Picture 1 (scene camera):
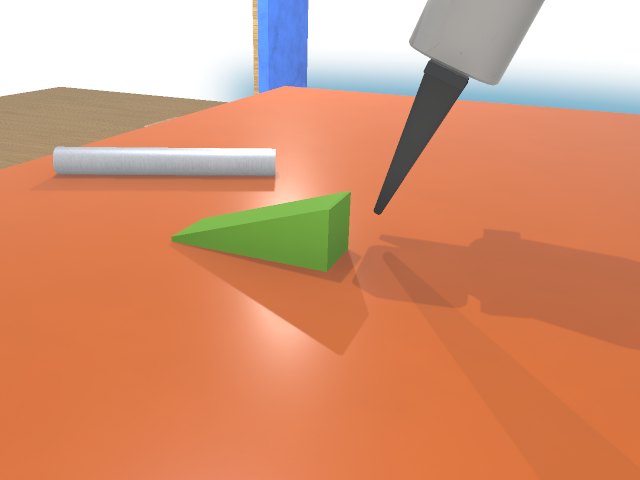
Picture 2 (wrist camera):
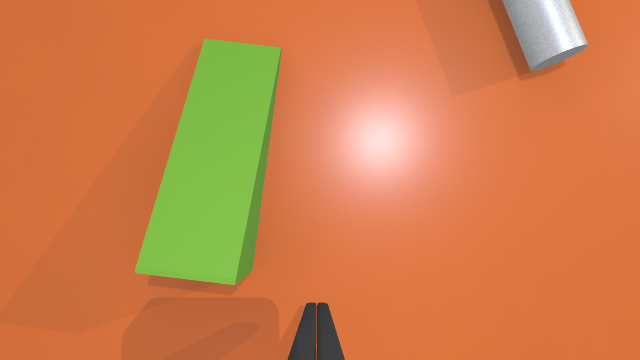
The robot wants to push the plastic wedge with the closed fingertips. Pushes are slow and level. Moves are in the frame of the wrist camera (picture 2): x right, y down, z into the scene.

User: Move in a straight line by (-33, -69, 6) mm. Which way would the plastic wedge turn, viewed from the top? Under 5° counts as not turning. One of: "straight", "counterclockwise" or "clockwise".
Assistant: counterclockwise
